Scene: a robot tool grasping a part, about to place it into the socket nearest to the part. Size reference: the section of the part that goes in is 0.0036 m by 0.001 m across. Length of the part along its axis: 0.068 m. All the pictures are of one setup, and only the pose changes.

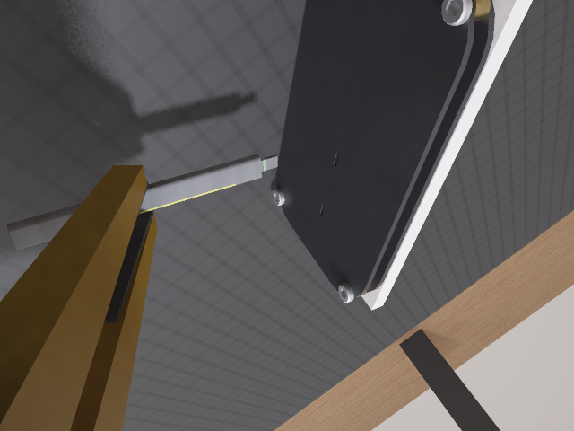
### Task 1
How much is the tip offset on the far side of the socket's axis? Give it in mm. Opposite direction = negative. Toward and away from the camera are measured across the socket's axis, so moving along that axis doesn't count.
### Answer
+3.6
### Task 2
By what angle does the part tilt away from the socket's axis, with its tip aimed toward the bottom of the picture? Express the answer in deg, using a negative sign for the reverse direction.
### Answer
-4
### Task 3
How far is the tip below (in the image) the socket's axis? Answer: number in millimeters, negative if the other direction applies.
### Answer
-3.3
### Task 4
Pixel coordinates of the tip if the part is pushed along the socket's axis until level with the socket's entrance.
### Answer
(327, 150)
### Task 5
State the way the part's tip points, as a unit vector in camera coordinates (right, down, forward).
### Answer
[0.89, -0.30, 0.35]

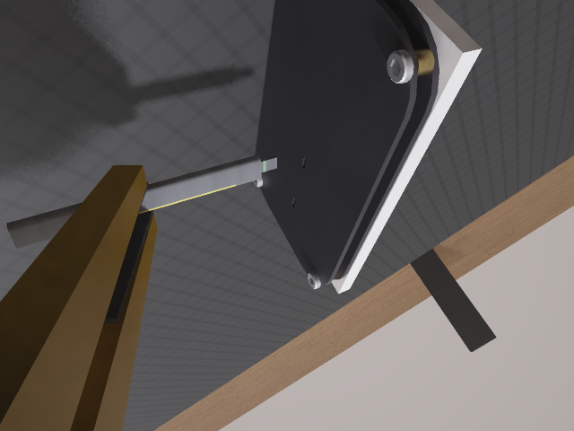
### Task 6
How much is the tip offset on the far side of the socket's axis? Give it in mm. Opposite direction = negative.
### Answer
-5.7
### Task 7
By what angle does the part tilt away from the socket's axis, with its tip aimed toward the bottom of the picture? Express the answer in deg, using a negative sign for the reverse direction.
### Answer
0
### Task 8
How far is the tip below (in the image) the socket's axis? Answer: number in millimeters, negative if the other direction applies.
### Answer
-2.6
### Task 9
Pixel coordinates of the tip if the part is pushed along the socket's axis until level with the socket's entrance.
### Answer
(309, 152)
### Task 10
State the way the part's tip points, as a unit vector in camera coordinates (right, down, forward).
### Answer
[0.89, -0.29, 0.36]
